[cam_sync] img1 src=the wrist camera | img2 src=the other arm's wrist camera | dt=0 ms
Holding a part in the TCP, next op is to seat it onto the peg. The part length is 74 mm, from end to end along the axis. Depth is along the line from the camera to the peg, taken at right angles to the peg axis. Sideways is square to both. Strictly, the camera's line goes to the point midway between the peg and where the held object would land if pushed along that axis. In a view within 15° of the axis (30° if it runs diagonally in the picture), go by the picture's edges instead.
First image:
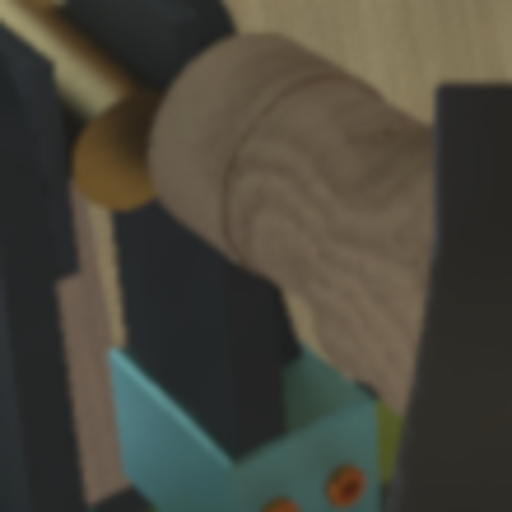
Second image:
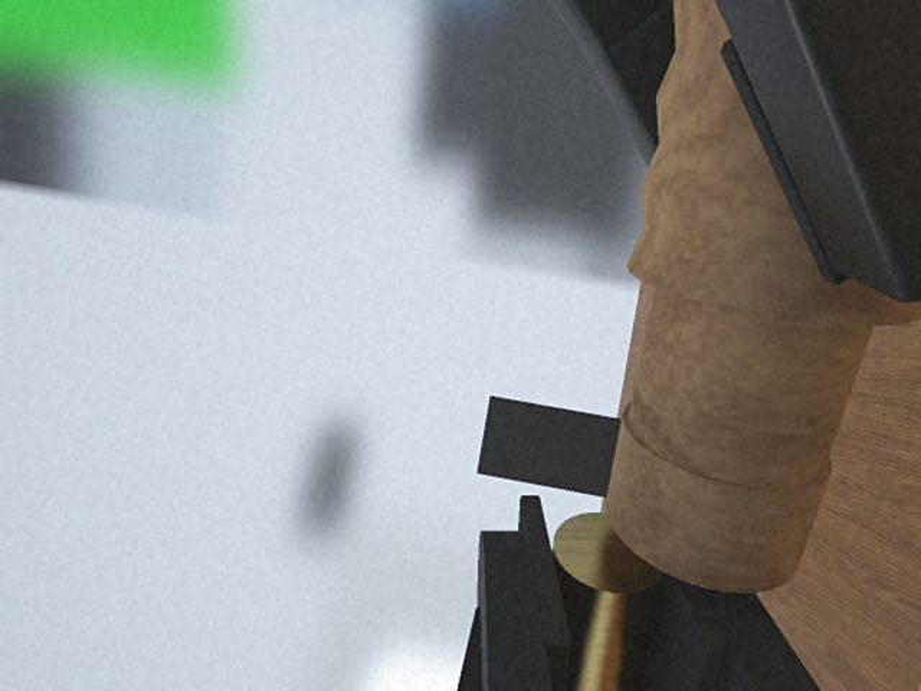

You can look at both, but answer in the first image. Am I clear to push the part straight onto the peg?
No. Swing the part's rear end 4 degrees toward the bottom of the picture, pivoting on its leading end. Shift the part 7.2 mm toward the bottom of the picture and 5.0 mm toward the viewer. Then slide it straight on.
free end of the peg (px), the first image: (133, 151)
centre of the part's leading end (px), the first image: (237, 129)
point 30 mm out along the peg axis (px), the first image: (331, 330)
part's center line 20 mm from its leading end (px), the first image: (381, 223)
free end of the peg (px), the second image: (608, 549)
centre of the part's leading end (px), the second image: (696, 526)
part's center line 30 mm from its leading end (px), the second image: (774, 230)
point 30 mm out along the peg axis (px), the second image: (653, 267)
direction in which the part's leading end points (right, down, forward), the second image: [-0.07, 0.93, 0.36]
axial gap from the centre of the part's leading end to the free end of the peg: 2.8 mm
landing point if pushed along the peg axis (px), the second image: (691, 547)
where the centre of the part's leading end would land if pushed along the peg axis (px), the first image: (220, 115)
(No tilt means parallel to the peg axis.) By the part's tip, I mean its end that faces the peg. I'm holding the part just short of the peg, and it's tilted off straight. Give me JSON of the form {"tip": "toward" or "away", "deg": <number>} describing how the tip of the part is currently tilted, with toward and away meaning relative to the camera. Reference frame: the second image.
{"tip": "toward", "deg": 4}
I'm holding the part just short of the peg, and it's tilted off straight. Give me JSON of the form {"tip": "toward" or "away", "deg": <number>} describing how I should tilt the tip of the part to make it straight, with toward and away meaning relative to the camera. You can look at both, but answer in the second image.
{"tip": "away", "deg": 4}
